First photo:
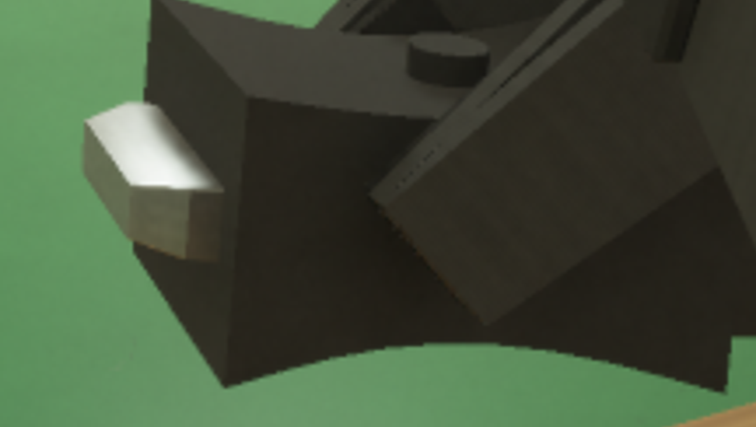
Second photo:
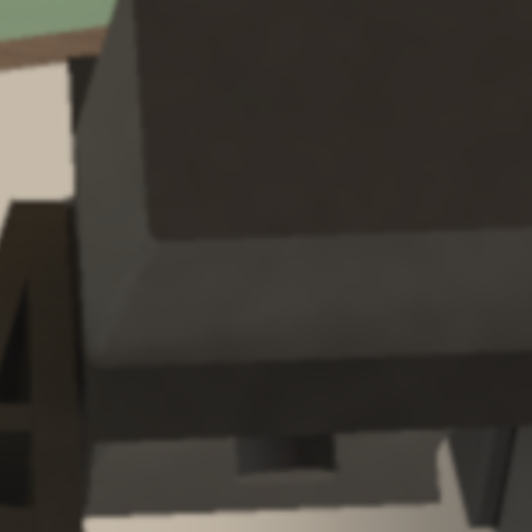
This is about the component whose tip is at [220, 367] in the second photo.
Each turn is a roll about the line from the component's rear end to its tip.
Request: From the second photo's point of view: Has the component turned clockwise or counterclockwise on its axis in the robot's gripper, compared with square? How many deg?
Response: 5° counterclockwise

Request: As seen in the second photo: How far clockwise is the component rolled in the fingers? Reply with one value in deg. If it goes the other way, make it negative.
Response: -5

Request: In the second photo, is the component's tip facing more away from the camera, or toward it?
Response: Away
